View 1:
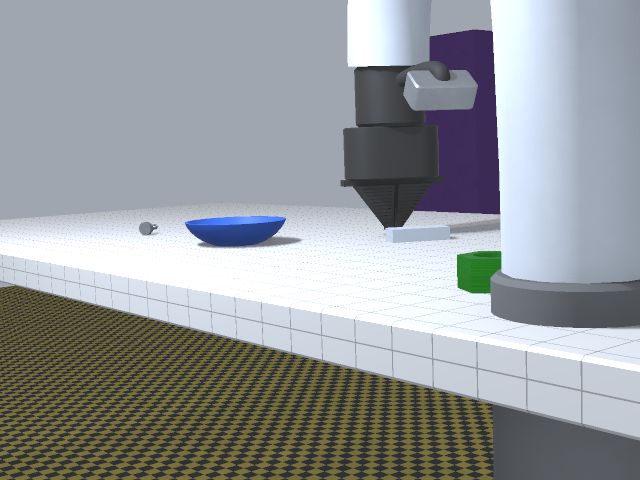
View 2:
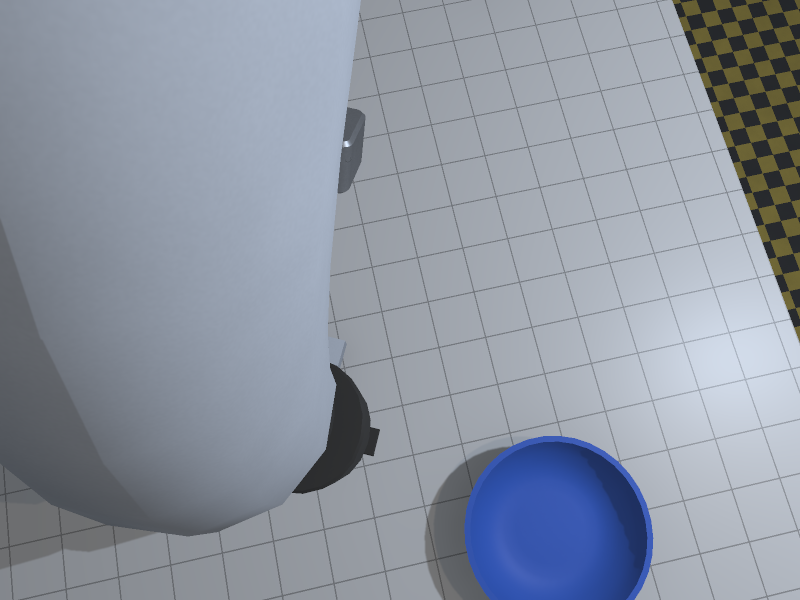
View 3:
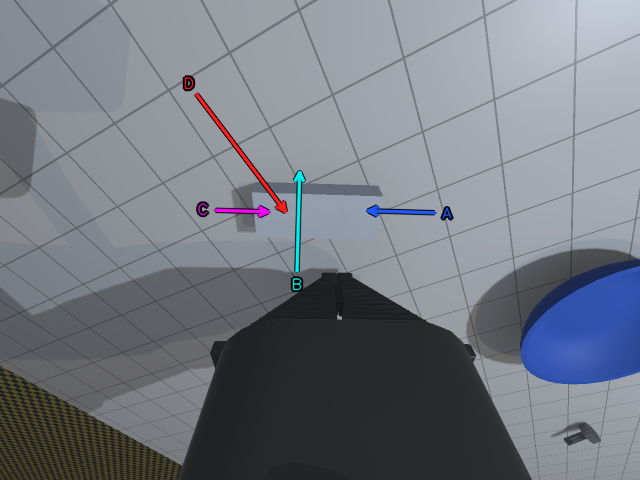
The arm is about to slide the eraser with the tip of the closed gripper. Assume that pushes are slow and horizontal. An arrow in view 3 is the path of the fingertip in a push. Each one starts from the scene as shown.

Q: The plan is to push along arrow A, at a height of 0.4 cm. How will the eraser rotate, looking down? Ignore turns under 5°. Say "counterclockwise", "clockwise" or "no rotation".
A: no rotation

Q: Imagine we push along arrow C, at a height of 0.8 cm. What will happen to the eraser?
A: It slides along with almost no turn.
